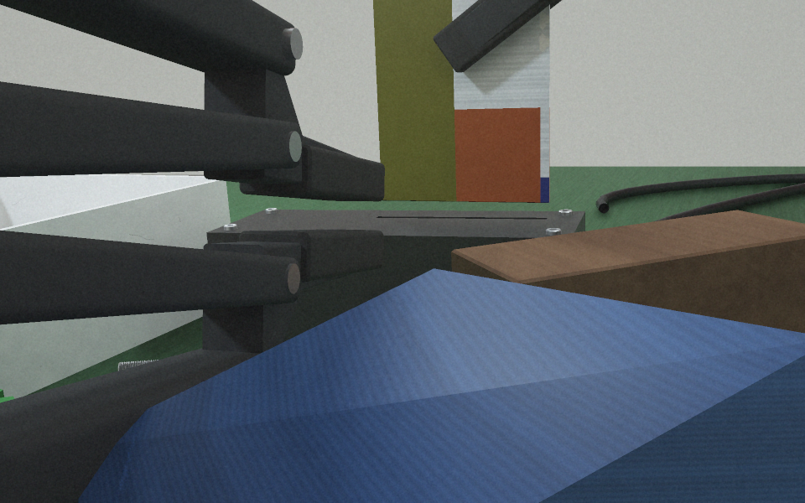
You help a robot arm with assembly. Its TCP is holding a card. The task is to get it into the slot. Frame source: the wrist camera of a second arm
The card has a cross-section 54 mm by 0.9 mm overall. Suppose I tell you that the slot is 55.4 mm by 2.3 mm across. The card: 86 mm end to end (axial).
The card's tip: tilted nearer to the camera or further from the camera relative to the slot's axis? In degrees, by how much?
1 deg nearer

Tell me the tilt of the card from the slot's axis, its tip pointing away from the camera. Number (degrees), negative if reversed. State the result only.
-1

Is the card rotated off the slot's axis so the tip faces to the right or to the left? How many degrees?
1 deg left

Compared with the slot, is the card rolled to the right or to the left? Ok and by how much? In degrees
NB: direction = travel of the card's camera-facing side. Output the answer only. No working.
0 deg
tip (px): (462, 201)
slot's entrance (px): (459, 217)
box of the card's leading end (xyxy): [385, 200, 544, 203]
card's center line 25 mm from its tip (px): (461, 121)
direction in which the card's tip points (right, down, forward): [0.04, 0.97, 0.22]
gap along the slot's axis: 5.2 mm
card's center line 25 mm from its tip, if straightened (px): (459, 121)
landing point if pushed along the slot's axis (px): (463, 217)
